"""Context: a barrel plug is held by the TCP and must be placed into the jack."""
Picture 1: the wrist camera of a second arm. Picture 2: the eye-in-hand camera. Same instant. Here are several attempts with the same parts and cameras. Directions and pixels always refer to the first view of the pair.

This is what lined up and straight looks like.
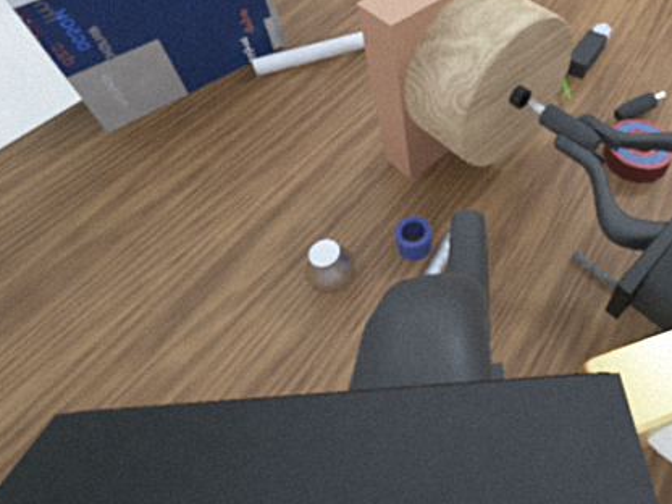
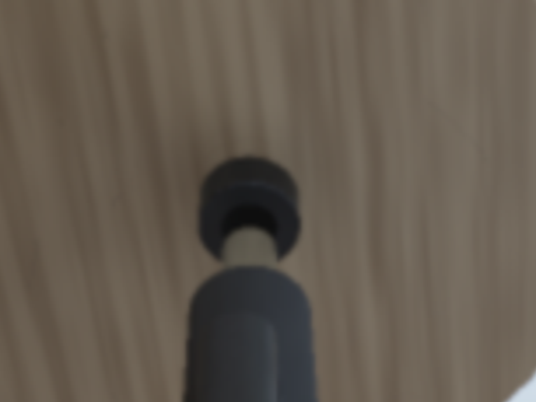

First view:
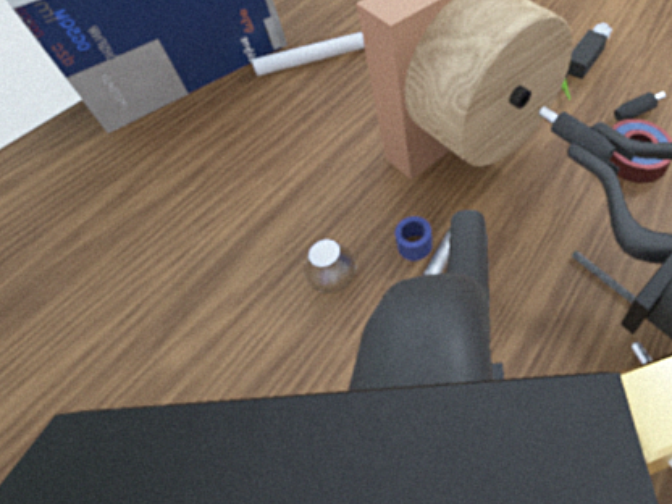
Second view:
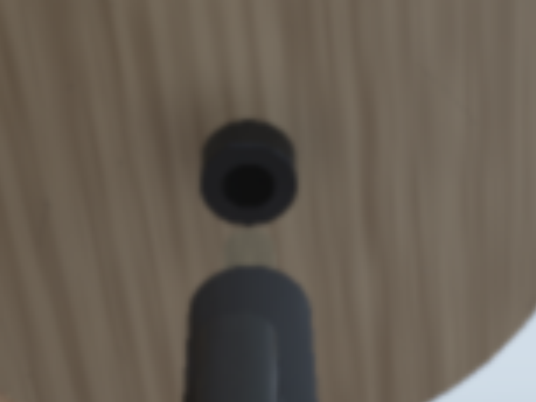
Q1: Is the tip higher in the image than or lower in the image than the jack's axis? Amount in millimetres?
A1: 0.0 mm
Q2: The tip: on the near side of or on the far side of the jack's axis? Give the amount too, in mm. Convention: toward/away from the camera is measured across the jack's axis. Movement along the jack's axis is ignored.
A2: 0.0 mm
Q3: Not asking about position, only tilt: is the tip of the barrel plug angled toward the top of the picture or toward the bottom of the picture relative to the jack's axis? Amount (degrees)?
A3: 0 deg

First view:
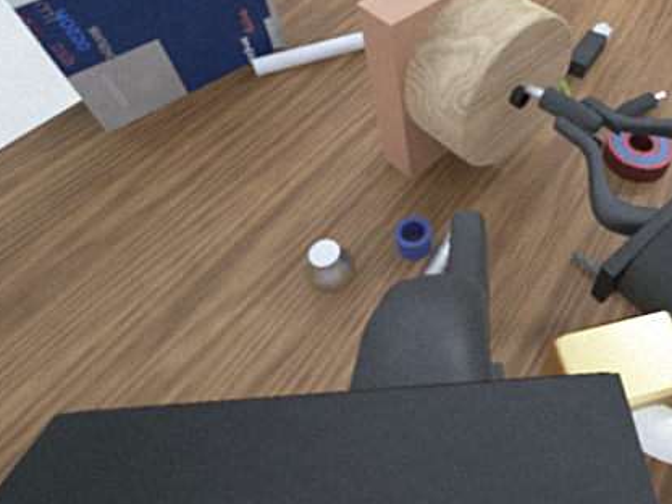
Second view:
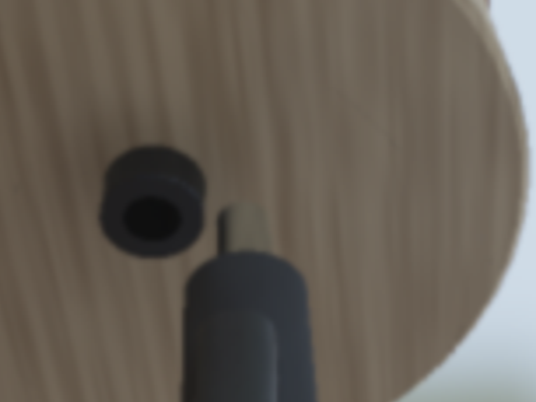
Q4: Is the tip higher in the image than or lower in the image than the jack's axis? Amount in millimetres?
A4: 6.1 mm higher
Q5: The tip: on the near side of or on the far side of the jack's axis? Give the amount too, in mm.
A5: 7.4 mm to the near side
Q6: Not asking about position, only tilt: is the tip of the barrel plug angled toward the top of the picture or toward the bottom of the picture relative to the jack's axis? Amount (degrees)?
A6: 3 deg down

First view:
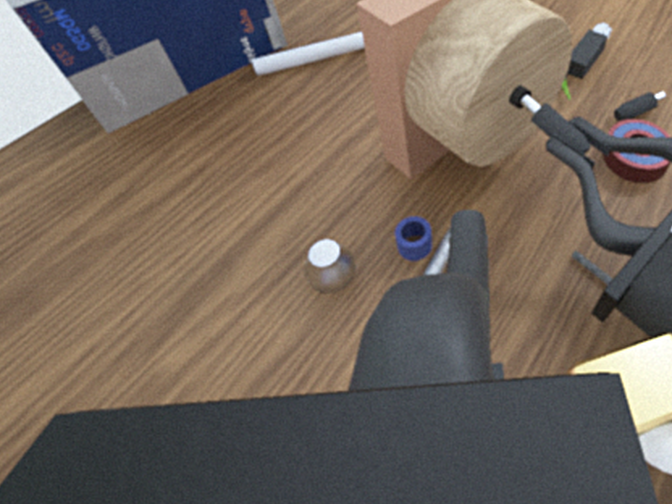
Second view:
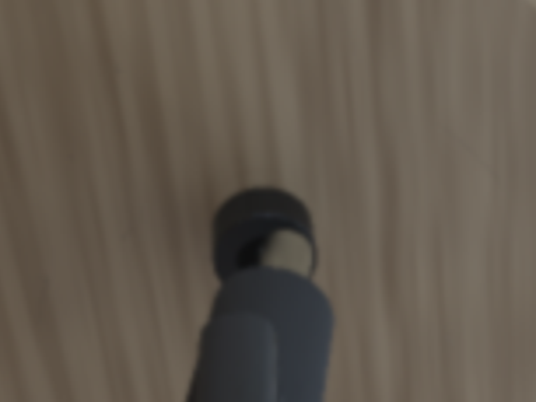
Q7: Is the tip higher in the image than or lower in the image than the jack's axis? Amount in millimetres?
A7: 0.4 mm higher
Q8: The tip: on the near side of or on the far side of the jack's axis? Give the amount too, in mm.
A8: 2.9 mm to the near side
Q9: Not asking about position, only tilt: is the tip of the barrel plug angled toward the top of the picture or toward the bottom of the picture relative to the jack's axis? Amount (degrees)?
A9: 8 deg up

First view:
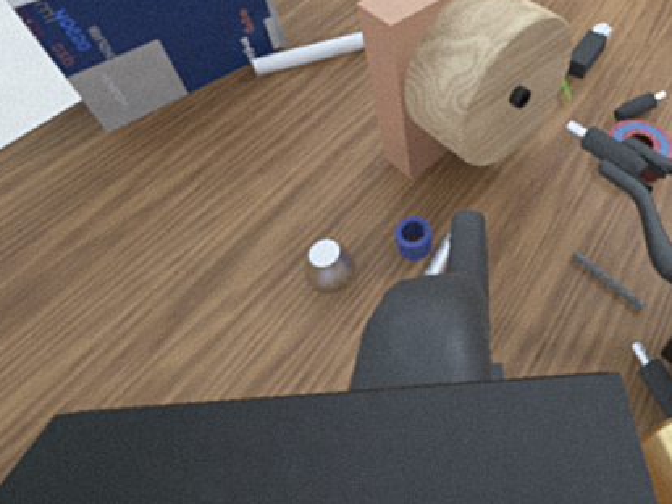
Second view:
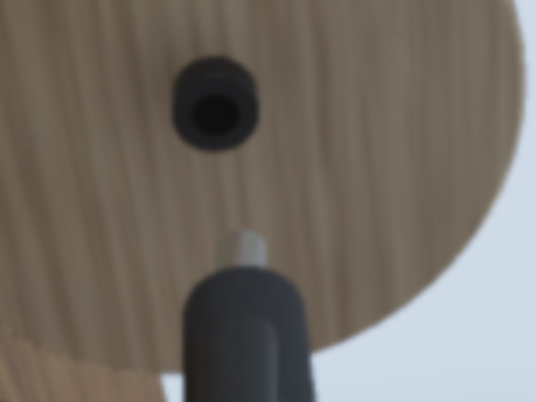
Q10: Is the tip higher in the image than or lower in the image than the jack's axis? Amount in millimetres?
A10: 1.4 mm higher
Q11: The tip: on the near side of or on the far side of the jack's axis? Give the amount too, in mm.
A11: 1.5 mm to the near side
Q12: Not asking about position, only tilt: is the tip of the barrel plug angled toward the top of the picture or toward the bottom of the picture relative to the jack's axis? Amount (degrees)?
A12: 0 deg
